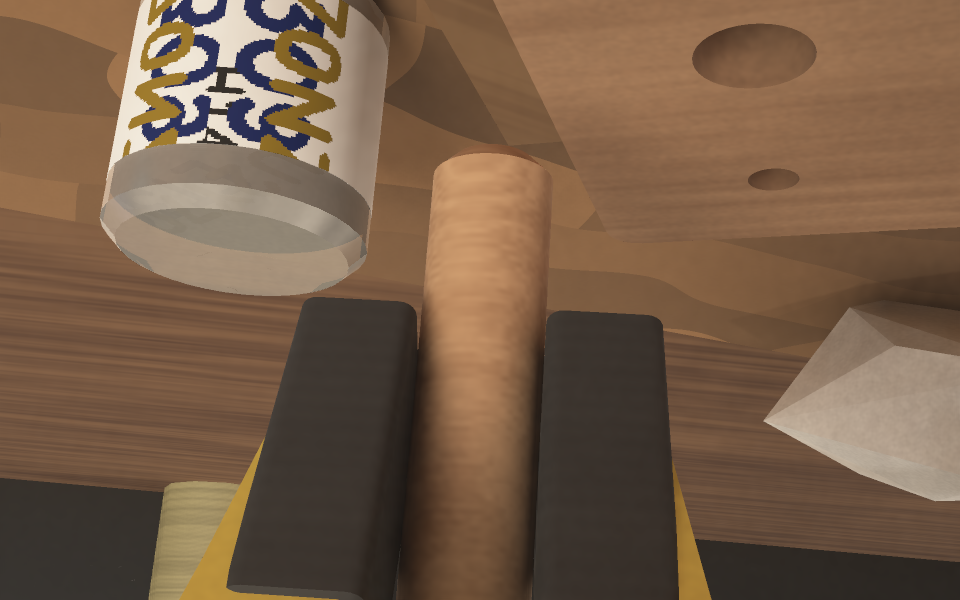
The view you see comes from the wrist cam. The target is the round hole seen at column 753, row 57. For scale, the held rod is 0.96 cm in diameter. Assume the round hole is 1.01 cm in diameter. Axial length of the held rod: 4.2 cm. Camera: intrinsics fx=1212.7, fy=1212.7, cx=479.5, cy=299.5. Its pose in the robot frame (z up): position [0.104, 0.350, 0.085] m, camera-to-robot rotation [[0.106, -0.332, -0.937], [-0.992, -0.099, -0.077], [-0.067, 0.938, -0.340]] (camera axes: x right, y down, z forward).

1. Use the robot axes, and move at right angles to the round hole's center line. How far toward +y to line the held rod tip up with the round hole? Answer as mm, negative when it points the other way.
-20.7
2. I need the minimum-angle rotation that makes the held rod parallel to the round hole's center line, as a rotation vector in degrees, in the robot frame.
[0, 0, 0]
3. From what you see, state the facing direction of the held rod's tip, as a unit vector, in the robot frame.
[0.00, 0.00, -1.00]
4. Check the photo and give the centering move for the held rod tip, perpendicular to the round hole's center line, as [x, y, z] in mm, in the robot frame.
[2.2, -20.7, 0.0]
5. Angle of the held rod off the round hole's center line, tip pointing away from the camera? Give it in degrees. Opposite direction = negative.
0
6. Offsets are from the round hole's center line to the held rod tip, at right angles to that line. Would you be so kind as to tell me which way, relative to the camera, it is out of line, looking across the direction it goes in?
Toward the camera
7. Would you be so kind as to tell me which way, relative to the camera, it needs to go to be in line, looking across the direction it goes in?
Away from the camera
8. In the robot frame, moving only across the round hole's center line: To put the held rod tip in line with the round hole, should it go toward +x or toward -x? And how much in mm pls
+x, 2.2 mm
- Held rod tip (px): (494, 162)
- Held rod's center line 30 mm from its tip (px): (468, 537)
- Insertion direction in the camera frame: [0.07, -0.94, 0.34]
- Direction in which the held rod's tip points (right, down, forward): [0.07, -0.94, 0.34]
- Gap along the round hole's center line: 11.1 mm
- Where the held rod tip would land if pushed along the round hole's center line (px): (503, 42)
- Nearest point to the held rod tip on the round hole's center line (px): (755, 178)
